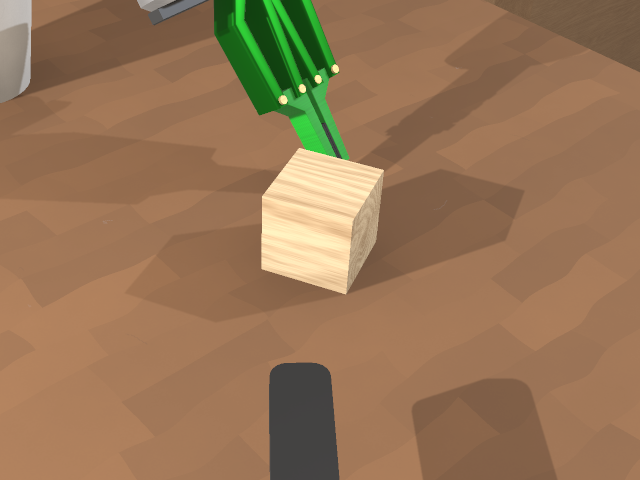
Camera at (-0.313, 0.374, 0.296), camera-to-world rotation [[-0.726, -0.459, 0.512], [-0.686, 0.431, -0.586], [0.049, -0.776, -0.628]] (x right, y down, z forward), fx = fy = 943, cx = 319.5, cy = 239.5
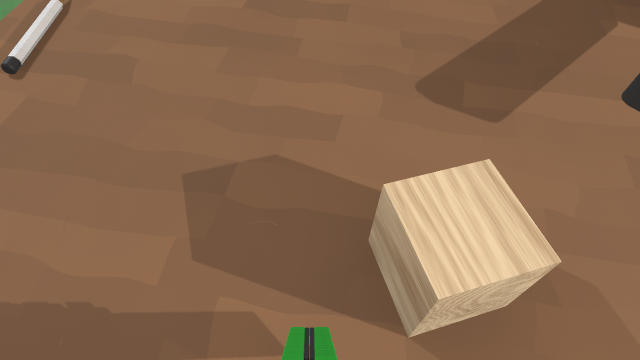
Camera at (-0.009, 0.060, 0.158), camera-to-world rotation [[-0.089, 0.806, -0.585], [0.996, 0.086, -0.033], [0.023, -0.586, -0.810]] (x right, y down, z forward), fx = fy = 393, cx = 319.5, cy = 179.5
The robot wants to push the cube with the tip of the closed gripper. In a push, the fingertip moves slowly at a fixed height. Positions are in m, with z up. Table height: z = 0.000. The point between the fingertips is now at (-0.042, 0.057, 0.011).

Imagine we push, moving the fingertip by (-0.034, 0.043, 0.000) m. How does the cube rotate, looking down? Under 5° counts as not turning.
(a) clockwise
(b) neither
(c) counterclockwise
b
